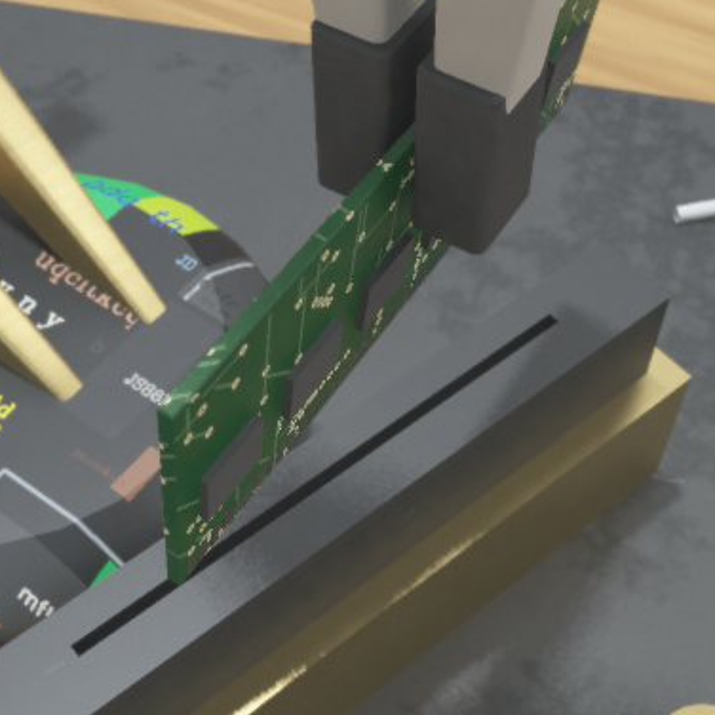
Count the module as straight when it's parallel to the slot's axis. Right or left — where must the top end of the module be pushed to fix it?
It must be pushed to the left.
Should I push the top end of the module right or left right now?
Left
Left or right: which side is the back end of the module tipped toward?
Right
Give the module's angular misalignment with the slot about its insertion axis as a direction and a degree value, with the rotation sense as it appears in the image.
anticlockwise 18 deg
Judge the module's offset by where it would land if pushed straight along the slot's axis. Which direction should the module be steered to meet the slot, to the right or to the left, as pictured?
It should be steered to the left.
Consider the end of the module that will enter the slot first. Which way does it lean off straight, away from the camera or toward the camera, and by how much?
Away from the camera, 2°
